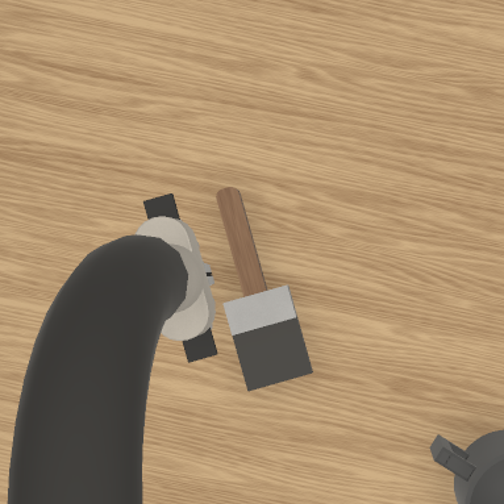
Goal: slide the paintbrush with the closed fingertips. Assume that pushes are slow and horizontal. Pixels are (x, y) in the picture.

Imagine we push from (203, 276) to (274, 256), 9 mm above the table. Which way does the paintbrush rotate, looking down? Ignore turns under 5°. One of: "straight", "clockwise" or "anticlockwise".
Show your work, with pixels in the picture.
In the picture, it goes mostly right.
The center of mass is at (258, 303).
The push's line passes above the center of mass.
Pushing right, above the center of mass, turns it clockwise.
Answer: clockwise
